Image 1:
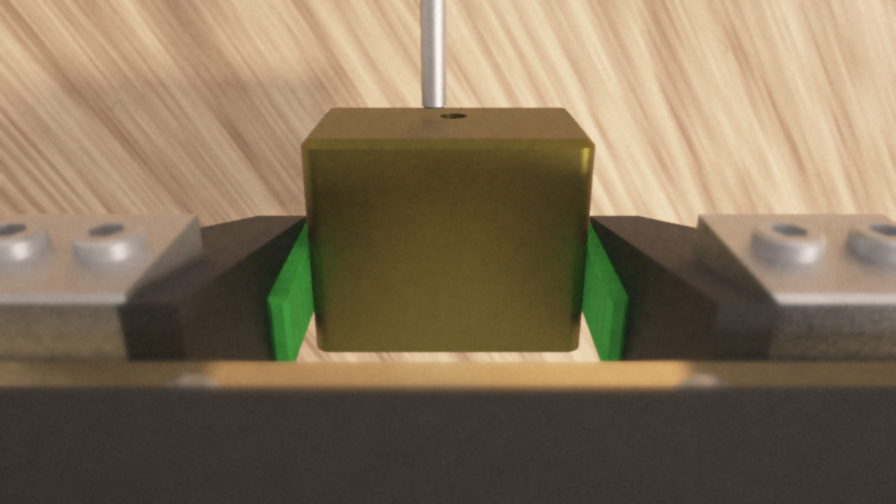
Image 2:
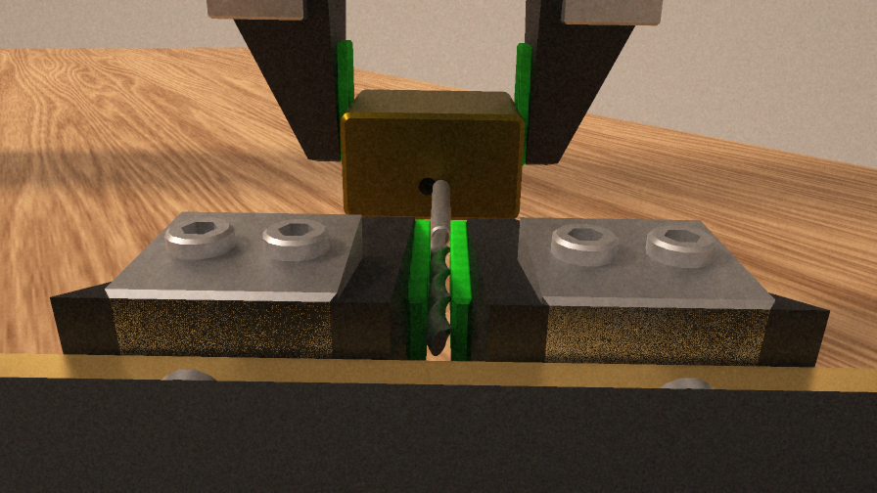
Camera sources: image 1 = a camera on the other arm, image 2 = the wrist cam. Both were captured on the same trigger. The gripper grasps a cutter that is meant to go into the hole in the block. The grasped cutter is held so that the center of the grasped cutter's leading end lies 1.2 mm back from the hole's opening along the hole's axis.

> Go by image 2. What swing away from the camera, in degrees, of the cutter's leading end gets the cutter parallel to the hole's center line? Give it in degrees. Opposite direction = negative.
-1
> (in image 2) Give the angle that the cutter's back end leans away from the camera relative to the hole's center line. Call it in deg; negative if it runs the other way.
-1
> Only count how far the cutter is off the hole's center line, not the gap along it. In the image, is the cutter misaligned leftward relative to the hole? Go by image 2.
No
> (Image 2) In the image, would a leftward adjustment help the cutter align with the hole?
Yes
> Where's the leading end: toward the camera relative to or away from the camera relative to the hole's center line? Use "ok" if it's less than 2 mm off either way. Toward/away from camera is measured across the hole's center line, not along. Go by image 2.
ok
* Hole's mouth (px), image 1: [453, 116]
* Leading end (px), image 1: [433, 107]
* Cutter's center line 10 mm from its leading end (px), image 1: [433, 26]
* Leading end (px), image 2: [441, 187]
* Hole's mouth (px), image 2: [427, 186]
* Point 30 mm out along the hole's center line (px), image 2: [423, 244]
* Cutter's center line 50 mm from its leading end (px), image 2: [439, 302]
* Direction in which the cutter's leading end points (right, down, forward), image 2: [0.01, -0.35, 0.94]
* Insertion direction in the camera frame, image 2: [0.01, -0.37, 0.93]
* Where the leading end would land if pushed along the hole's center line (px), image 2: [441, 186]
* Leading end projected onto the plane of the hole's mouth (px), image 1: [434, 116]
